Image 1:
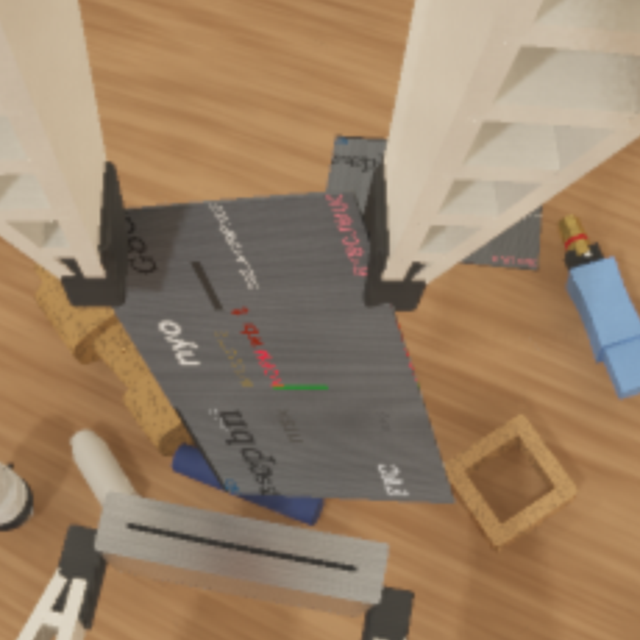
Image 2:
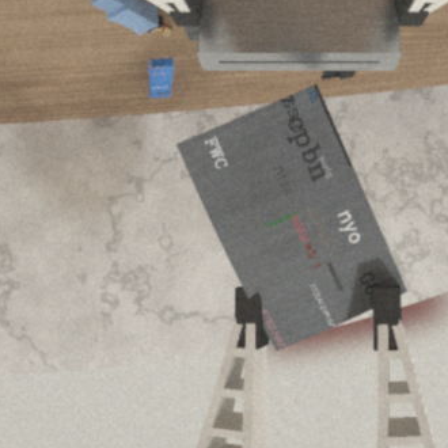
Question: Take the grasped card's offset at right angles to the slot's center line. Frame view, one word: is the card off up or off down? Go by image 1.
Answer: up
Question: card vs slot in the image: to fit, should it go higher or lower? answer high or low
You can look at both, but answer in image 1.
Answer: low
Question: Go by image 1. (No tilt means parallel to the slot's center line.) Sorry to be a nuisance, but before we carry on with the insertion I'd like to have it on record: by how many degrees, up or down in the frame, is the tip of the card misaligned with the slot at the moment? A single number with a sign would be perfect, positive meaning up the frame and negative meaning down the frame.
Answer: -23°
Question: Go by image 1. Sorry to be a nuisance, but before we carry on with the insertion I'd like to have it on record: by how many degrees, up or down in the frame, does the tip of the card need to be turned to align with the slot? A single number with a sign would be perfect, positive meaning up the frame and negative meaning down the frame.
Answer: +23°
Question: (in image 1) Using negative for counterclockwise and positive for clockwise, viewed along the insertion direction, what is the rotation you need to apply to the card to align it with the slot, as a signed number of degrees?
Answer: -2°
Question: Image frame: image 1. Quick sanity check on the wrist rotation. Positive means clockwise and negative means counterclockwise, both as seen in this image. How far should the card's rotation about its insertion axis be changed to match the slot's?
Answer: -2°
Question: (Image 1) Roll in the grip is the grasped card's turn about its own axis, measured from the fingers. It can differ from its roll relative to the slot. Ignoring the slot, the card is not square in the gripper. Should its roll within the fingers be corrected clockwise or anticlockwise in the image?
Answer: Anticlockwise
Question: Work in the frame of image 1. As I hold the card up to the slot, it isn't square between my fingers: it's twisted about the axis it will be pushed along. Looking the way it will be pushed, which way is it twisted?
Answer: Clockwise
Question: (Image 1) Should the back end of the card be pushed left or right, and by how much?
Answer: Right, 19°
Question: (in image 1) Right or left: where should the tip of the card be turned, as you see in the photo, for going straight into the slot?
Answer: left
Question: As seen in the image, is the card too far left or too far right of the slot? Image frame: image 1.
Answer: Too far right
